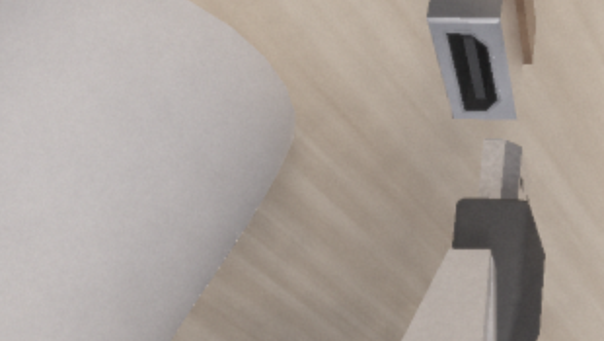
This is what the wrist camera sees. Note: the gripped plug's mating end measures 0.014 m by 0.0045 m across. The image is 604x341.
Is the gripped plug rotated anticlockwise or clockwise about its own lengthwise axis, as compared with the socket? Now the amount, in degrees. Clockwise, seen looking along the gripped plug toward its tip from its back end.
0°
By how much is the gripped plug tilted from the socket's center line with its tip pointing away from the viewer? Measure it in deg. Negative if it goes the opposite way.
-13
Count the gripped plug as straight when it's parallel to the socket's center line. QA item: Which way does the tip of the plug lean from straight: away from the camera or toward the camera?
The tip leans 13° toward the camera.
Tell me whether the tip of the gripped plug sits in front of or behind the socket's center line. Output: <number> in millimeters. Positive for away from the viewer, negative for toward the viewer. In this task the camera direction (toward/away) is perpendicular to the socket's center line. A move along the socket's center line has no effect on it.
3.4
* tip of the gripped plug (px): (510, 162)
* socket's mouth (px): (474, 74)
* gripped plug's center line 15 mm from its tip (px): (500, 270)
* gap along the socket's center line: 11.1 mm
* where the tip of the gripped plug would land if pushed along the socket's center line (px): (516, 98)
